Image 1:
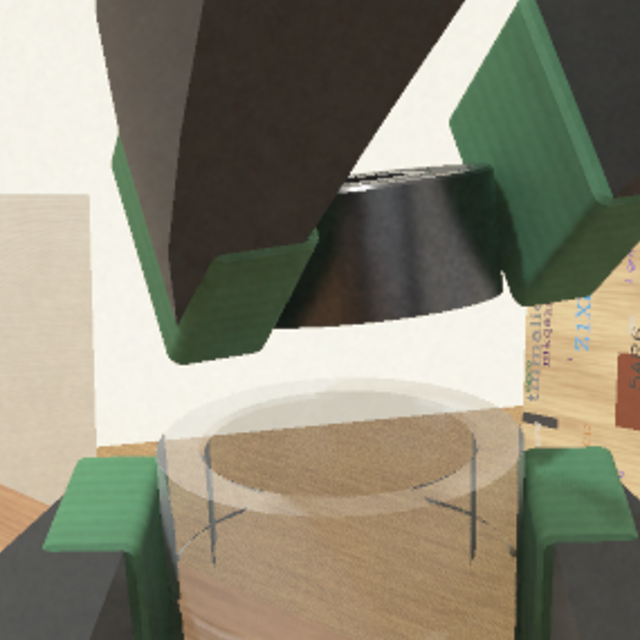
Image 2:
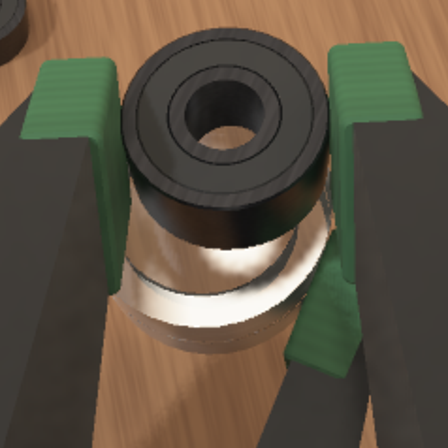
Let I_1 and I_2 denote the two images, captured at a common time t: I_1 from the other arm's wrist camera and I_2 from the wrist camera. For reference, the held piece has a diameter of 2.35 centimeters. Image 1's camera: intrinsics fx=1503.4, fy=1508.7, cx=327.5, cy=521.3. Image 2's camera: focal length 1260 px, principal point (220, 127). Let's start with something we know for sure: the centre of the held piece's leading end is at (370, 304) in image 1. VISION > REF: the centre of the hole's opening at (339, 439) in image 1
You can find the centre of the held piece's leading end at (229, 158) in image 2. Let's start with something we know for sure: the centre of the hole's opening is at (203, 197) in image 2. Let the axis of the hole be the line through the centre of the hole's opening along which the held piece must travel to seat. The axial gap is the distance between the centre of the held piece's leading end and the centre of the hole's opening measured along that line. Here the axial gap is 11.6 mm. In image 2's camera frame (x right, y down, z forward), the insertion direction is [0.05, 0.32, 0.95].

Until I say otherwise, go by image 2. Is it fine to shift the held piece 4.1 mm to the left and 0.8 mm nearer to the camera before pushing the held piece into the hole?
Not yet. Swing the held piece's rear end 11 degrees nearer to the camera, pivoting on its leading end. Then make that move, and push it straight in.
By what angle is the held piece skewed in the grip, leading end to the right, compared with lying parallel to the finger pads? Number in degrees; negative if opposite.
0
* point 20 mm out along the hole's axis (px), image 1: (332, 218)
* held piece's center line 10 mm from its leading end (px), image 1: (358, 189)
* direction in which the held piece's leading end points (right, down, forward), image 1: [0.11, 0.96, 0.26]
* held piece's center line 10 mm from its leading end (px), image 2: (224, 117)
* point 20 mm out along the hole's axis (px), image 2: (192, 150)
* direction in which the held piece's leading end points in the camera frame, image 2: [0.06, 0.49, 0.87]
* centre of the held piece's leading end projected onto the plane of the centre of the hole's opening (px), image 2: (233, 185)
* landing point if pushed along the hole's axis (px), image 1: (373, 426)
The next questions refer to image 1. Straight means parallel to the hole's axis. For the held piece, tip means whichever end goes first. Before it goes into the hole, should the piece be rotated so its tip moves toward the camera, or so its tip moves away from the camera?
It should be rotated so its tip moves away from the camera.
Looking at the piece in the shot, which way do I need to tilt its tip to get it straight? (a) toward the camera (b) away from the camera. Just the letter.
b
